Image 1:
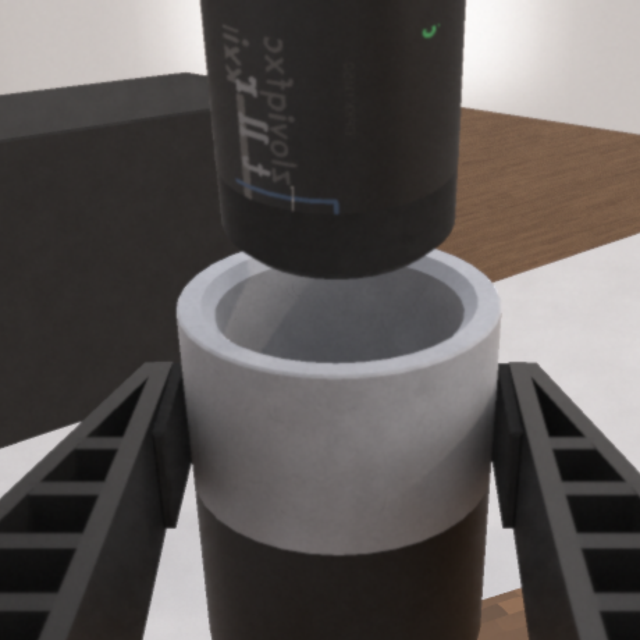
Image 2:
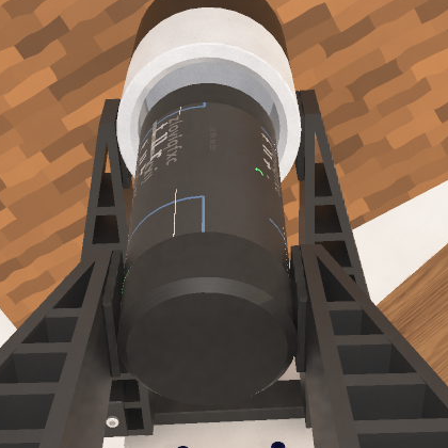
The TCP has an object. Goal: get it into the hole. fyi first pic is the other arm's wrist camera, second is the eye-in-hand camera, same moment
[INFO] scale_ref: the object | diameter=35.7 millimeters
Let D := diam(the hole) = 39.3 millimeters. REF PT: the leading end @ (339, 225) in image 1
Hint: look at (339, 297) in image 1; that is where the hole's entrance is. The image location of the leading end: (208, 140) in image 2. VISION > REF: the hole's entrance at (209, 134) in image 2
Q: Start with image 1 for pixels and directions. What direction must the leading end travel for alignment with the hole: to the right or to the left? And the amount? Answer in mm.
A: Left, 0.1 mm

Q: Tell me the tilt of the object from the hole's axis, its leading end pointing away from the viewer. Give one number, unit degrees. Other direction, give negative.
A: 7

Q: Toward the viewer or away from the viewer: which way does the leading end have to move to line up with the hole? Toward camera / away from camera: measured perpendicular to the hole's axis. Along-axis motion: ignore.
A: Toward

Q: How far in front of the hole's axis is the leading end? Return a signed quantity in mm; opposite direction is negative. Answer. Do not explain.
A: -2.9
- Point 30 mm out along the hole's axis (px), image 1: (336, 105)
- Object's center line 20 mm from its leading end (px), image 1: (336, 100)
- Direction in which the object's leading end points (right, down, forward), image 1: [0.00, 0.77, 0.64]
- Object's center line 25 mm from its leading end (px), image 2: (207, 196)
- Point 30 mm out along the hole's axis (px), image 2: (208, 185)
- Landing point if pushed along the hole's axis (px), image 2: (208, 124)
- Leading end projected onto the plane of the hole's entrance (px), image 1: (340, 289)
